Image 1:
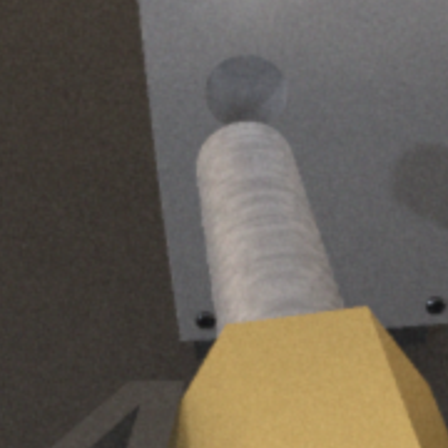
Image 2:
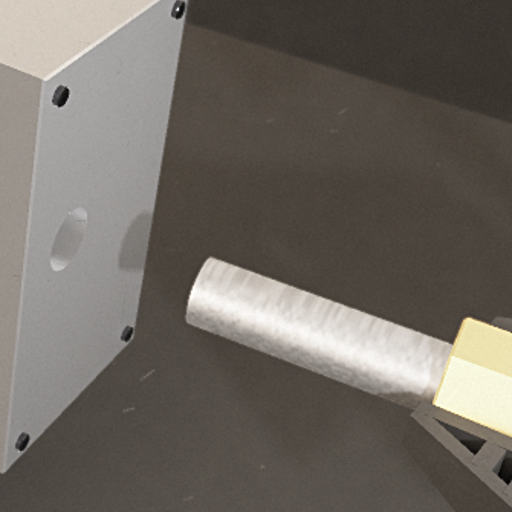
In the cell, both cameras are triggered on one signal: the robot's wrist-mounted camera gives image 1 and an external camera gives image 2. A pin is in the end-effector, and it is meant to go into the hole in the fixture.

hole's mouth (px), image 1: [246, 93]
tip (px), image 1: [245, 166]
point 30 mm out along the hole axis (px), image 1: [247, 181]
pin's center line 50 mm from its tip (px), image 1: [308, 432]
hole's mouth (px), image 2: [69, 239]
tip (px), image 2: [199, 290]
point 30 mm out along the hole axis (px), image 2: [204, 299]
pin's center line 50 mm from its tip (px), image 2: [466, 389]
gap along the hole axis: 0.029 m
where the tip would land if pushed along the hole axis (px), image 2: [69, 232]
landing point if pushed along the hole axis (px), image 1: [244, 83]

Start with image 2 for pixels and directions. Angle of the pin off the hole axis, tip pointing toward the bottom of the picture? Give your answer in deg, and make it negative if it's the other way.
4

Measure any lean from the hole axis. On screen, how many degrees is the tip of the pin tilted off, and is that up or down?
4°, down

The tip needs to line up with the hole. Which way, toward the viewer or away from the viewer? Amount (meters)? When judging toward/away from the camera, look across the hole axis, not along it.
away, 0.001 m

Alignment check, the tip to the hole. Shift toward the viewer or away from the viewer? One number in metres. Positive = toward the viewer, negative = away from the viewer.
-0.001

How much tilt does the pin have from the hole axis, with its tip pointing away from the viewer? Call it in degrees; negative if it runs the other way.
-5

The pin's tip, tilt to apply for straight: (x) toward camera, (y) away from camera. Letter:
y

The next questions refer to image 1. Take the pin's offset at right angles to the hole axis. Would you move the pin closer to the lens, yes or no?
No

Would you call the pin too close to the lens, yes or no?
Yes
